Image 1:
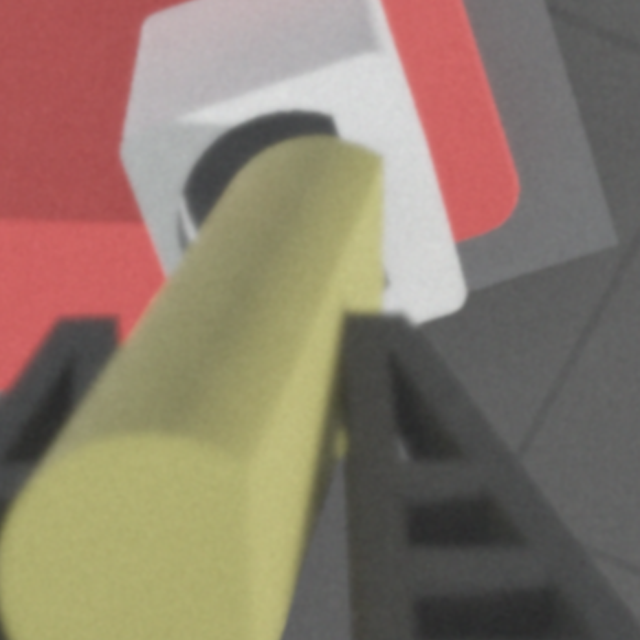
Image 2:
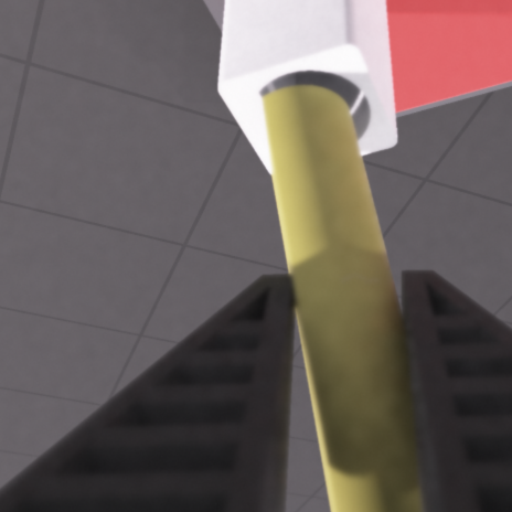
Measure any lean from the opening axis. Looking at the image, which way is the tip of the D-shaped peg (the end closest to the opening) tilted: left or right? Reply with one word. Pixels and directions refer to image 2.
left
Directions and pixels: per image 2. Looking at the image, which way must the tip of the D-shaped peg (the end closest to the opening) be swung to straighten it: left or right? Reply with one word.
right
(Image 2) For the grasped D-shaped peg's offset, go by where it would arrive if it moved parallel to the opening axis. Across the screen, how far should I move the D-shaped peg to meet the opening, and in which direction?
1.8 mm to the right
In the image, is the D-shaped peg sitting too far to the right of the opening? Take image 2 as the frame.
No
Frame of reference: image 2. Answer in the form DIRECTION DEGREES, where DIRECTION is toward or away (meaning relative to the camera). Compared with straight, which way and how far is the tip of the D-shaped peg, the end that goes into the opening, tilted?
toward 2
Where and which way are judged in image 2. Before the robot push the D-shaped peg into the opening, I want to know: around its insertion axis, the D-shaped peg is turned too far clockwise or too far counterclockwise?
Too far clockwise
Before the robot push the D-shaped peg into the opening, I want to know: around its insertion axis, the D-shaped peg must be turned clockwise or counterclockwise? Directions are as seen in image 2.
Counterclockwise
